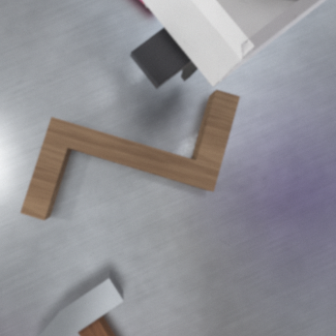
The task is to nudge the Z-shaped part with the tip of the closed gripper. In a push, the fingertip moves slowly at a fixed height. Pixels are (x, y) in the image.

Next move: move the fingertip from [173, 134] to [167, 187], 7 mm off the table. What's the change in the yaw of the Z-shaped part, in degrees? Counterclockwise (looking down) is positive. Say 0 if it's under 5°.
-18
